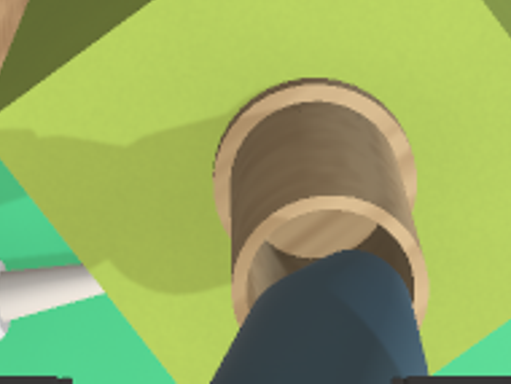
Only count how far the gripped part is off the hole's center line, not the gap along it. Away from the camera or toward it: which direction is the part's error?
Toward the camera.
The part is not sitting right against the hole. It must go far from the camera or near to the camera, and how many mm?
Far from the camera, by 3.6 mm.
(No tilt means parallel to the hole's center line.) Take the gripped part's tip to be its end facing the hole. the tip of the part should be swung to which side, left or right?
left
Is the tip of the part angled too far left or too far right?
Too far right
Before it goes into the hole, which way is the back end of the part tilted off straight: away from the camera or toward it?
The back end is tilted 4° toward the camera.
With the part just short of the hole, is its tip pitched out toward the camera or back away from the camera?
Back away from the camera
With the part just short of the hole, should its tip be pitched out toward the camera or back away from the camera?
Out toward the camera
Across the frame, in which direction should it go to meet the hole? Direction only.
left
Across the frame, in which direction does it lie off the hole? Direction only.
right
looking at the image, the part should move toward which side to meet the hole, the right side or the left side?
the left side
